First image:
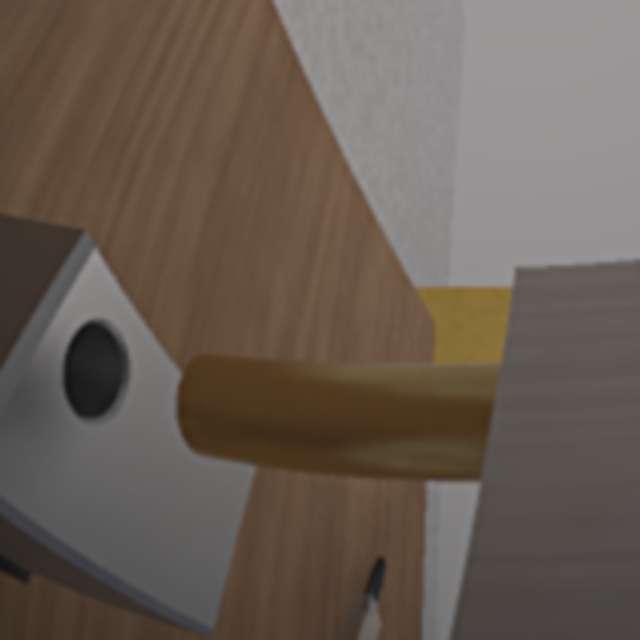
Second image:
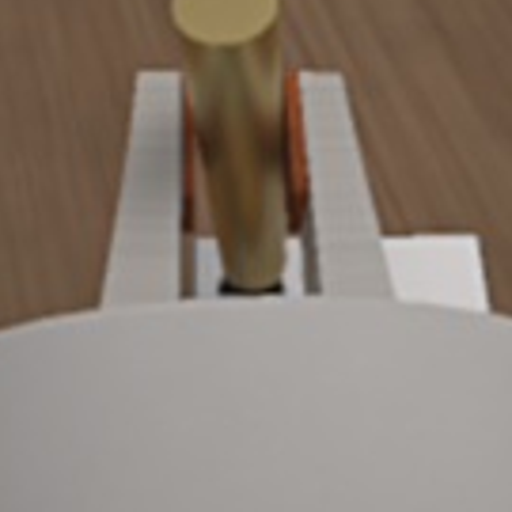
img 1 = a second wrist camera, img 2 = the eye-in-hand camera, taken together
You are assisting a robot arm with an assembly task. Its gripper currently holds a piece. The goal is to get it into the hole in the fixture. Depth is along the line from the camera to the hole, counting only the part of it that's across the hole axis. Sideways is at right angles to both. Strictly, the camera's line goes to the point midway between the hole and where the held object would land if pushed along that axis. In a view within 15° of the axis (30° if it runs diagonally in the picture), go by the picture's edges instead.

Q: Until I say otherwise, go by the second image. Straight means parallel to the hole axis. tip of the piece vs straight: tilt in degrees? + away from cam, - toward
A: +2°
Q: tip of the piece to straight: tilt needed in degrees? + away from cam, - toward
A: -2°
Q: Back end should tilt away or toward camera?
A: away
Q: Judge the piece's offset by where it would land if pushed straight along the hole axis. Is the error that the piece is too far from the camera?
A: No
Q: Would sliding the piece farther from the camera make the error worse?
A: No
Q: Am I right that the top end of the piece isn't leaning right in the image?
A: Yes
